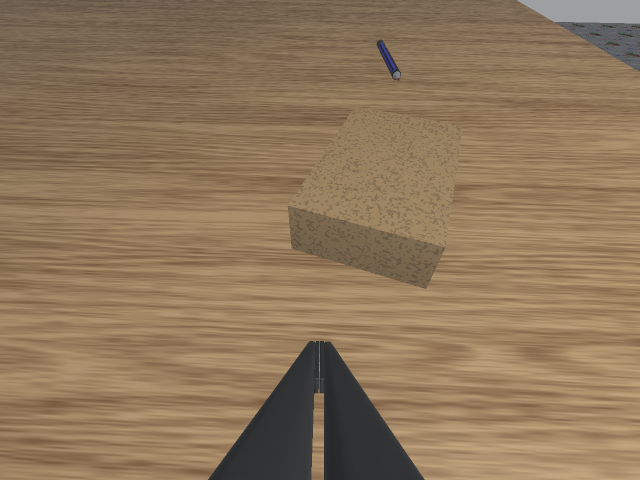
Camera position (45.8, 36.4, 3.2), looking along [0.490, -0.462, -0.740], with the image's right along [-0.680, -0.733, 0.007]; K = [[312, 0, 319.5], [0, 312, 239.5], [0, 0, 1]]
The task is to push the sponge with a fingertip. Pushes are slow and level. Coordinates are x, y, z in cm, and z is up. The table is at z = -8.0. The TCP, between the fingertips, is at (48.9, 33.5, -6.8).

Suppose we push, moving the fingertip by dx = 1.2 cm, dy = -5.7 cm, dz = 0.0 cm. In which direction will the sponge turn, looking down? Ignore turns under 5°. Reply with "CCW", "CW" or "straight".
CCW

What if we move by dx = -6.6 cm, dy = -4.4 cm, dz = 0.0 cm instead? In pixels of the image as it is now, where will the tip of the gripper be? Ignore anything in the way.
(585, 409)

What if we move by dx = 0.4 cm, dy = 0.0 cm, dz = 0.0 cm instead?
(311, 337)
